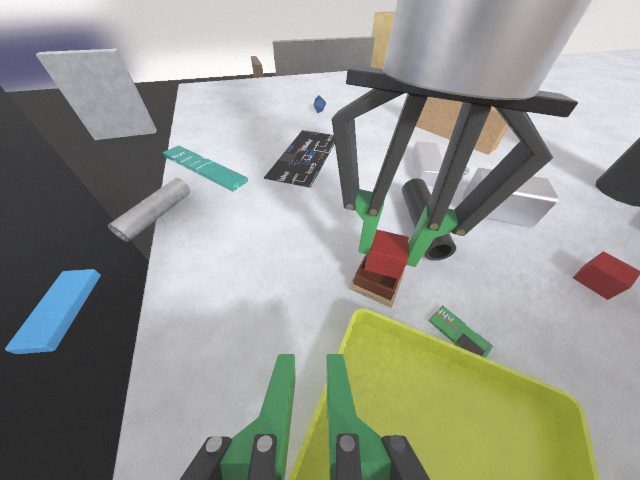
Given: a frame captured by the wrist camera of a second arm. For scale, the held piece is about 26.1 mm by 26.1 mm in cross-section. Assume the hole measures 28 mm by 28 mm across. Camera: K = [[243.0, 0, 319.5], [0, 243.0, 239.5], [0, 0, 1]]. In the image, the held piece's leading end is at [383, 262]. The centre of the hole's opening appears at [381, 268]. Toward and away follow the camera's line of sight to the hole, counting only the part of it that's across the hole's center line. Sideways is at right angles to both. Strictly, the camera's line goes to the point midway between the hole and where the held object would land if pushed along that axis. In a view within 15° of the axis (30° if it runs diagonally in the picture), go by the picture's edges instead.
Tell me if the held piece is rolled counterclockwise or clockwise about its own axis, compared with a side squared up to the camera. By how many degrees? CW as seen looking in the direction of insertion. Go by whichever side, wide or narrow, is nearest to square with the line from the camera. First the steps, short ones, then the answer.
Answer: Across its lower end, its midline runs from [366, 258] to [399, 266]
Square to the camera, that would run from [367, 256] to [399, 268]
So it's rolled about 9° counterclockwise
Answer: counterclockwise, 9 degrees
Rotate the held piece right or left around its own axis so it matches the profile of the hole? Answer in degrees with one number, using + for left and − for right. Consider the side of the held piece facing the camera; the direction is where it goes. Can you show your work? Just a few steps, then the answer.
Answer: Across its lower end, its midline runs from [366, 258] to [399, 266]
Matched to the hole, that would run from [367, 256] to [399, 269]
So it's rolled about 11° right
Answer: 11
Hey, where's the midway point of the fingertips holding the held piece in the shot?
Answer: [387, 252]
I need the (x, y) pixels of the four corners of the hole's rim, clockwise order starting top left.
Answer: [370, 250], [402, 262], [392, 289], [358, 274]
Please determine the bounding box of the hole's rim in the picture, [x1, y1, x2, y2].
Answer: [358, 250, 402, 289]
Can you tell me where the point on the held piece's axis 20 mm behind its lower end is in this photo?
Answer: [390, 244]
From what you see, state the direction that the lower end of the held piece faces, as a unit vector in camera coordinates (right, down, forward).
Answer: [-0.08, 0.73, 0.68]
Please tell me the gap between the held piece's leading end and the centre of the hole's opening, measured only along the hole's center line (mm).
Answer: 8.6 mm
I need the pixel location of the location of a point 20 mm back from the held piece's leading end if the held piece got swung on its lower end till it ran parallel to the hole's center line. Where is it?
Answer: [388, 245]
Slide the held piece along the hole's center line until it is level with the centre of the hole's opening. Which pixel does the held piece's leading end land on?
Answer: [380, 268]
